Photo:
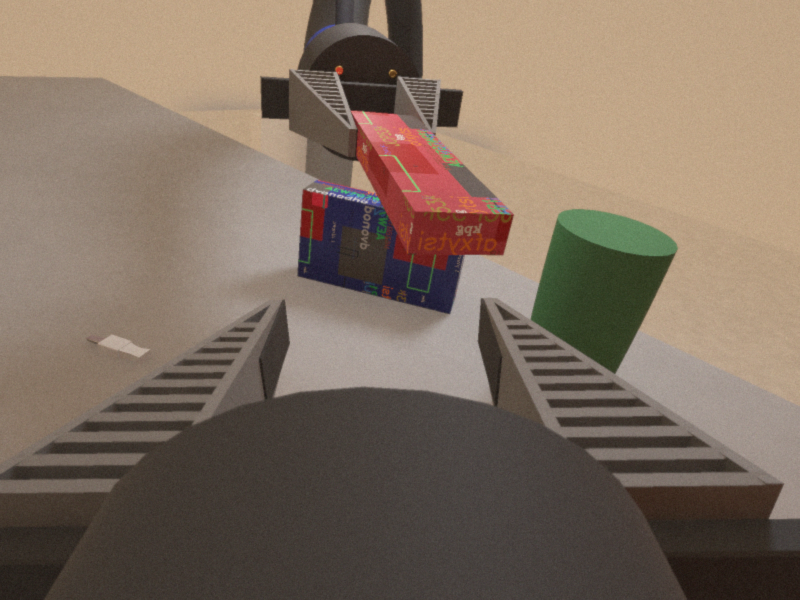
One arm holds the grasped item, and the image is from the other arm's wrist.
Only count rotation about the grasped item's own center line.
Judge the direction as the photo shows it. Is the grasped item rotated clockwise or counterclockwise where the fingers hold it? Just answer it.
Clockwise
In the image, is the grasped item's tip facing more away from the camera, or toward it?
Toward
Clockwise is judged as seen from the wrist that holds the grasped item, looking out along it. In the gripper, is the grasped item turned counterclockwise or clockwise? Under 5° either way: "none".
none
